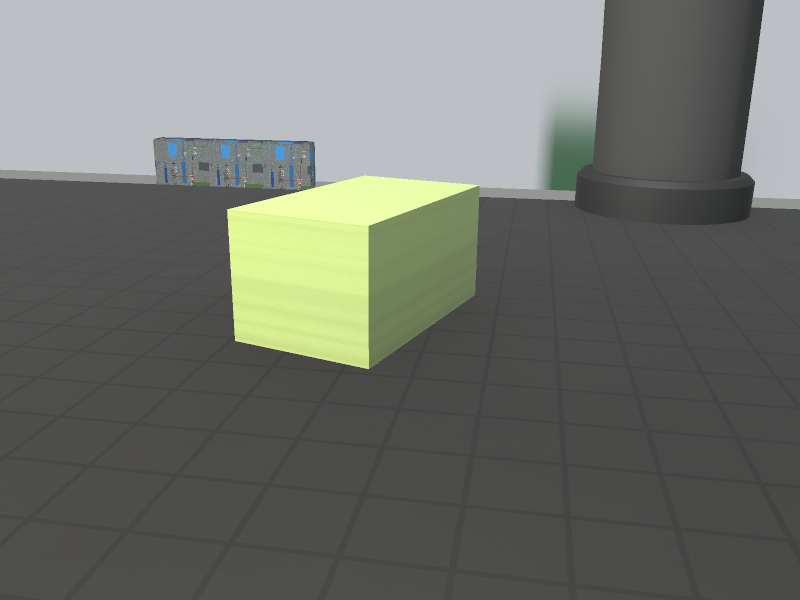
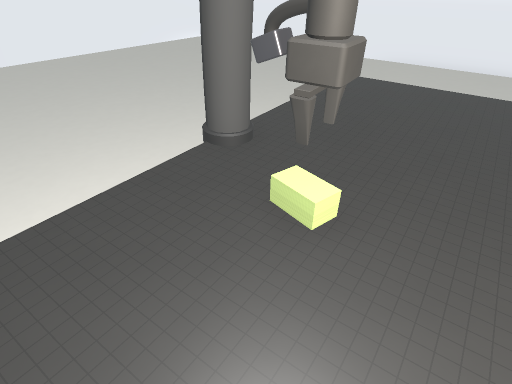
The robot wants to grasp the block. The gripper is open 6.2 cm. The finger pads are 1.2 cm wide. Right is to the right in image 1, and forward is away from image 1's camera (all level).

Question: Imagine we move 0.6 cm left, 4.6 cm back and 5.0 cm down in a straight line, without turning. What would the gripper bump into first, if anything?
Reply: Nothing
